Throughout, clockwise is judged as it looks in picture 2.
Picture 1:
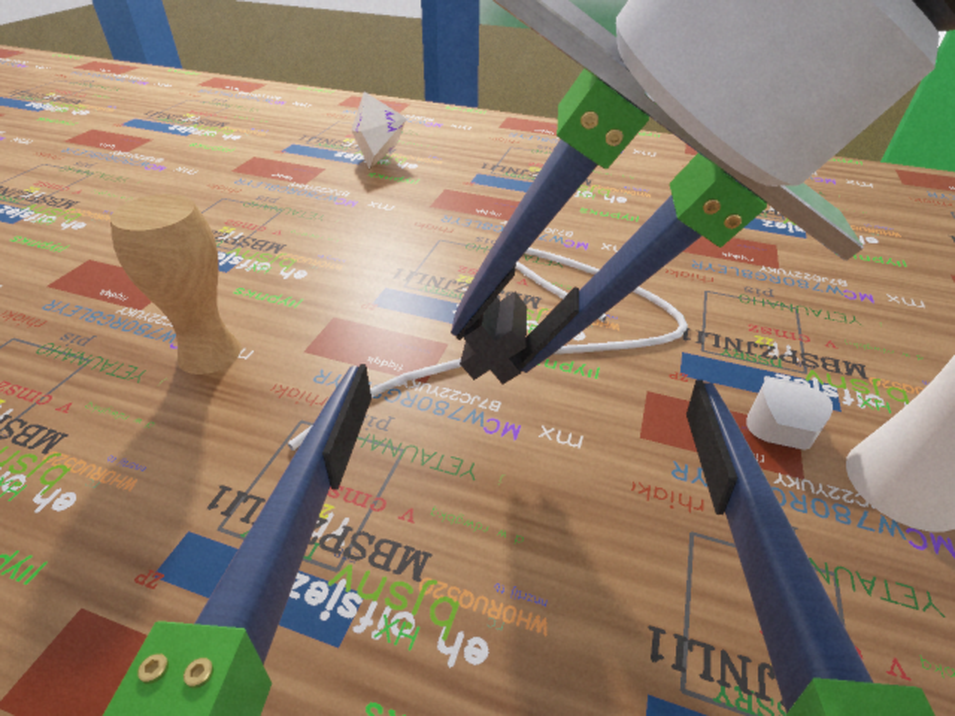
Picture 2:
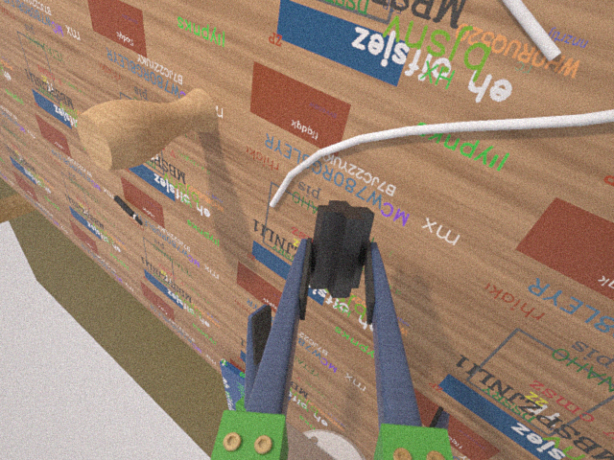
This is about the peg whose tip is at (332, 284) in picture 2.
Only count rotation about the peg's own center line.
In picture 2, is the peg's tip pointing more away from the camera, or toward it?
Away

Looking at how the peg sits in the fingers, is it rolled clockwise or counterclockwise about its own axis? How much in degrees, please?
Counterclockwise, 20°
